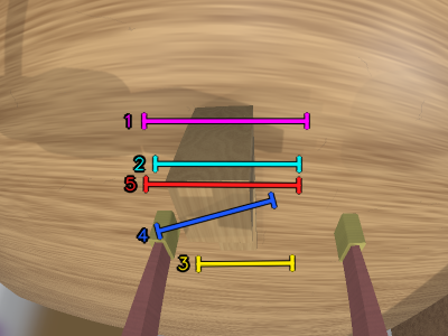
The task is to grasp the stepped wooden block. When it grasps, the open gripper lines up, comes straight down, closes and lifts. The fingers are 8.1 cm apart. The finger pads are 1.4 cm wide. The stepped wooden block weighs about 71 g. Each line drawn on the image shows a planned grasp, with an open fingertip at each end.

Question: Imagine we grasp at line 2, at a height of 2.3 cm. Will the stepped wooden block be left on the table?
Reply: No.
